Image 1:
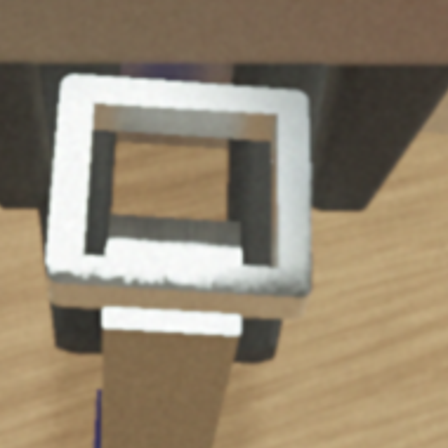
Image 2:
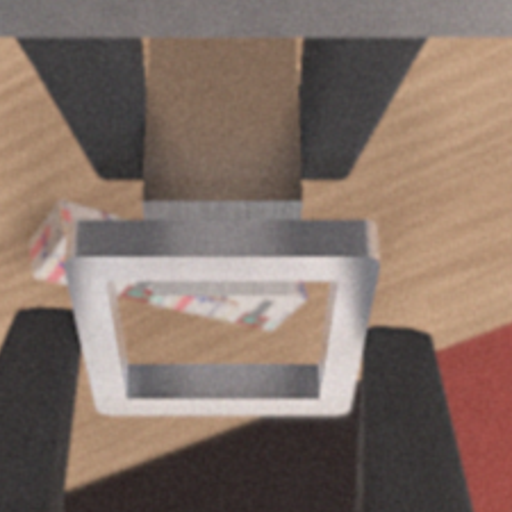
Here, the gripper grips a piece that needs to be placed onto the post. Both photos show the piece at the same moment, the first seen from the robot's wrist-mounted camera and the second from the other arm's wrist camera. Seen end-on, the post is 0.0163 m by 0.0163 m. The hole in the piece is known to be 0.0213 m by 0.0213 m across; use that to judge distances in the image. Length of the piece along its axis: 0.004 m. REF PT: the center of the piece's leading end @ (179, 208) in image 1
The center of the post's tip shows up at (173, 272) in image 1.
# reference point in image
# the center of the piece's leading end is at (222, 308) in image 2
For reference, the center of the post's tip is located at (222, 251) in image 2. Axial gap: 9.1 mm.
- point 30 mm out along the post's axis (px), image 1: (195, 87)
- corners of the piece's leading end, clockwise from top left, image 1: (64, 103), (300, 119), (305, 321), (47, 306)
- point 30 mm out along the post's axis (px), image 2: (222, 503)
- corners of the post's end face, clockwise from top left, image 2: (142, 200), (302, 200), (293, 296), (152, 296)
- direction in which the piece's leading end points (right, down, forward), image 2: [0.00, -0.90, 0.43]
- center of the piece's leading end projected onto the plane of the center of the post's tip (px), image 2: (222, 237)
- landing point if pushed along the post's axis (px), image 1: (174, 256)
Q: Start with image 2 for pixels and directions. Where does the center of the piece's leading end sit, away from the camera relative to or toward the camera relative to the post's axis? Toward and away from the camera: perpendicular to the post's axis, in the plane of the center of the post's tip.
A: toward
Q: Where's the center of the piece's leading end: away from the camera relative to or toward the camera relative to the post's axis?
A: toward
